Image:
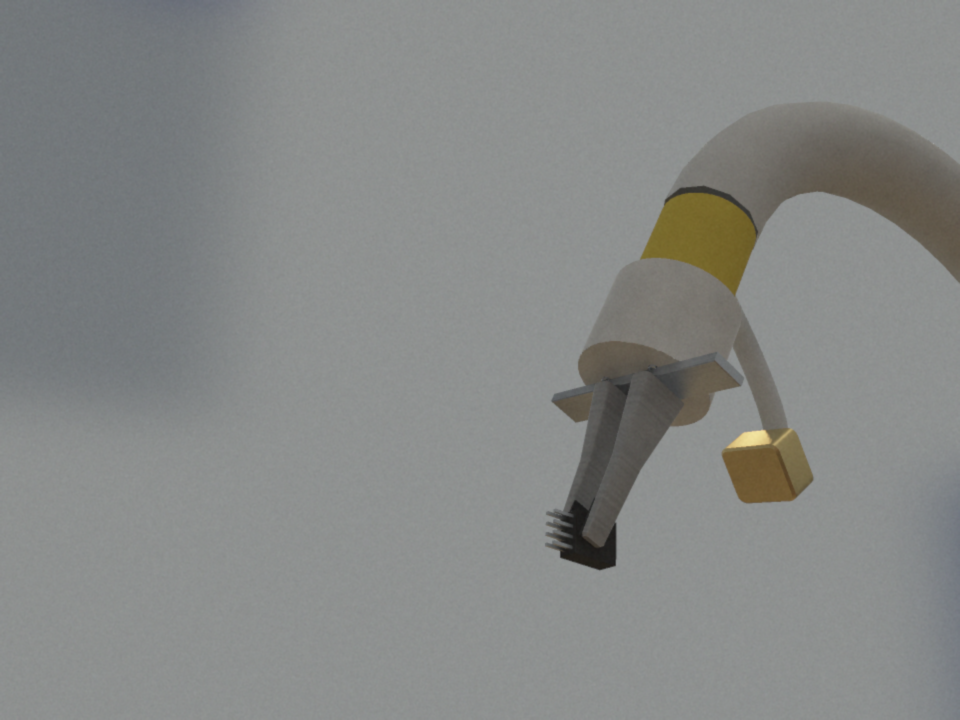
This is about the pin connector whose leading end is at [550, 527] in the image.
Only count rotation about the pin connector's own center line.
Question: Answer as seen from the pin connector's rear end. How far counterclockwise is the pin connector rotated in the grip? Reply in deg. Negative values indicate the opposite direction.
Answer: -9

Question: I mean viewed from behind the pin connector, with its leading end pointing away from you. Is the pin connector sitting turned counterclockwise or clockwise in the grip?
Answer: Clockwise

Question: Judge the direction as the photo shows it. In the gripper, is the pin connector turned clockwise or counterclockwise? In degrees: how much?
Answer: Counterclockwise, 9°
